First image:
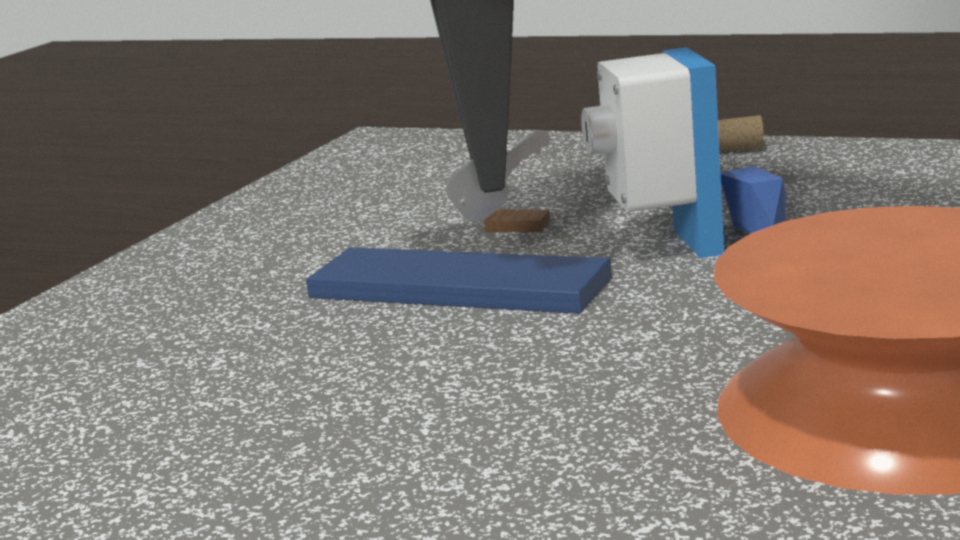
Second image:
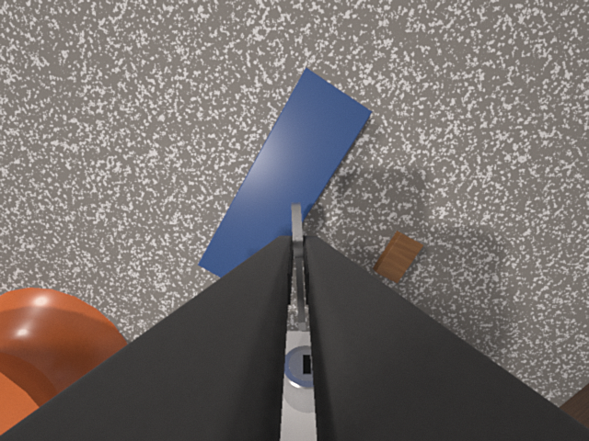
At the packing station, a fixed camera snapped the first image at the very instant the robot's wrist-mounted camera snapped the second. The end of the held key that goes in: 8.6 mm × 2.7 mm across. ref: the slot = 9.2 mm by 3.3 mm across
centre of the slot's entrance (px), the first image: [586, 131]
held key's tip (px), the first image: [548, 133]
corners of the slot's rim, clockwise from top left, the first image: [585, 120], [586, 122], [588, 143], [586, 141]
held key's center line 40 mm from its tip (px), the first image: [473, 192]
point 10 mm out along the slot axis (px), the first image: [563, 135]
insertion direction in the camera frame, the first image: [0.98, -0.15, 0.11]
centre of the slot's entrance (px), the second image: [306, 364]
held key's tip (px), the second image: [302, 330]
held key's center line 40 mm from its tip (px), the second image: [297, 228]
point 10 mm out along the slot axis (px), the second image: [307, 342]
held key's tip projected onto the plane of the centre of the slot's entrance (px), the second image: [302, 368]
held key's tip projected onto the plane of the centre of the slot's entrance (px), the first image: [587, 128]
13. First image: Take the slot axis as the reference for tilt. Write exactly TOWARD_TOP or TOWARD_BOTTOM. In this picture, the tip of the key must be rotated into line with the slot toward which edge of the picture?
TOWARD_BOTTOM
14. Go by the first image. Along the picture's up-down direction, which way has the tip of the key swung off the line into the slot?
Upward
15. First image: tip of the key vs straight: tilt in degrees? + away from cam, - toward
-5°
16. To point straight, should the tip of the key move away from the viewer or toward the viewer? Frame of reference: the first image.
away
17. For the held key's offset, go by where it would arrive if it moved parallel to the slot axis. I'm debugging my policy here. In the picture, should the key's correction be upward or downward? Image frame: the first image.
Downward
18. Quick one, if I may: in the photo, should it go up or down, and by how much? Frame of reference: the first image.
Down, 1.4 mm
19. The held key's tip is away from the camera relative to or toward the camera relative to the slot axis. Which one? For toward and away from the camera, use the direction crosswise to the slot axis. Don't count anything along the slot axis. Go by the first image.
toward
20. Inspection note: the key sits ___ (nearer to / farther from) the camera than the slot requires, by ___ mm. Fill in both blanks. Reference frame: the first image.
Nearer to, 2.3 mm
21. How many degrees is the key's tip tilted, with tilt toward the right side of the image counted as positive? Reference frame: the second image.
4°
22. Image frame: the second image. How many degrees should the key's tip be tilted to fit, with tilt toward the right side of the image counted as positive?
-4°
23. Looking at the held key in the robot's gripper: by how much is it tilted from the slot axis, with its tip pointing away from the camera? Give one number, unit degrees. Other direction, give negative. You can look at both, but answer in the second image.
-30
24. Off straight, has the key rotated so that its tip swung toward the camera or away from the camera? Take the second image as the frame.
Toward the camera
